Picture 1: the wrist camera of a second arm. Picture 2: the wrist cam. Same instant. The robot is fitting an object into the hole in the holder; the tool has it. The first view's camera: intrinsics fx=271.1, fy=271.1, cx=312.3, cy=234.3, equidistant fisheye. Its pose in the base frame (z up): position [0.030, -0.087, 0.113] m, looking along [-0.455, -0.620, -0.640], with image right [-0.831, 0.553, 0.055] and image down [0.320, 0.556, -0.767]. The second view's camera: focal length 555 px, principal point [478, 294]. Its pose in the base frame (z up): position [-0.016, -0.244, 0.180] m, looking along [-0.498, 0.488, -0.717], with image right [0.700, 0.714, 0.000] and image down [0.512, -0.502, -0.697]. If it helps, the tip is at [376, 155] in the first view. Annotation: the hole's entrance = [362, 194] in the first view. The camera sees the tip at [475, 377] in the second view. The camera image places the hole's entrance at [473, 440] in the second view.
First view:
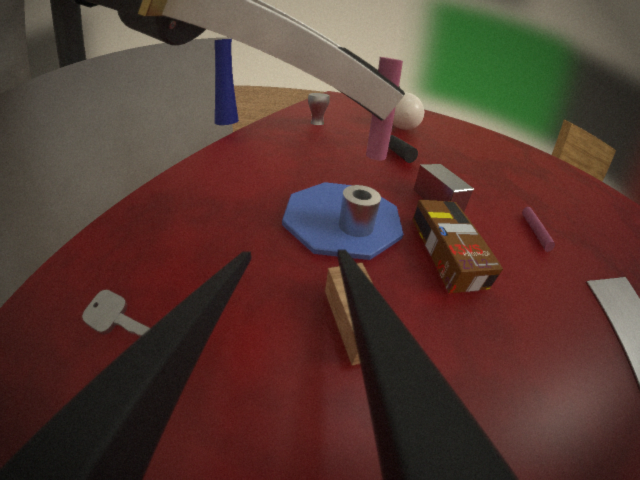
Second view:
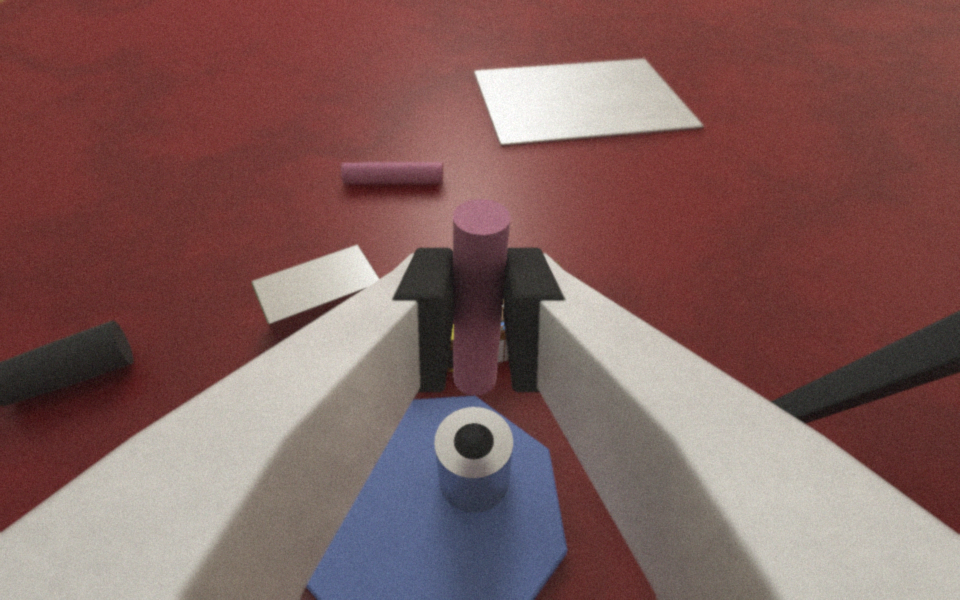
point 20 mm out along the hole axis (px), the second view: [473, 404]
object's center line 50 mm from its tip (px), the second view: [480, 235]
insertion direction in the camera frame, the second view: [0.00, 0.70, 0.72]
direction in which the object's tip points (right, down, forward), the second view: [-0.03, 0.70, 0.72]
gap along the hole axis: 27.0 mm
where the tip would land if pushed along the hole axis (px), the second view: [475, 429]
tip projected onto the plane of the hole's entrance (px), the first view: [368, 196]

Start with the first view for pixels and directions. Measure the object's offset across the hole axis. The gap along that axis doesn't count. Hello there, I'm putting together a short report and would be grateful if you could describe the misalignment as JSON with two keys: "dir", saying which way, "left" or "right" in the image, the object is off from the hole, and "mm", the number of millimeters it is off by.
{"dir": "right", "mm": 4.0}

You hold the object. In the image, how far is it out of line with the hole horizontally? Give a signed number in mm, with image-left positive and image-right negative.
-4.0 mm

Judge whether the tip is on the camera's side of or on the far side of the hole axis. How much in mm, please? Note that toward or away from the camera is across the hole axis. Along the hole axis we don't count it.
camera's side, 0.2 mm

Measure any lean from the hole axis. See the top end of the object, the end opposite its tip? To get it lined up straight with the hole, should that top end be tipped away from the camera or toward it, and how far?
Away from the camera, 1.7 degrees.

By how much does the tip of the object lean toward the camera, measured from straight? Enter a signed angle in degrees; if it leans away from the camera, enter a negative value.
-1.7°

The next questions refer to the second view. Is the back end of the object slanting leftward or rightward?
It slants rightward.
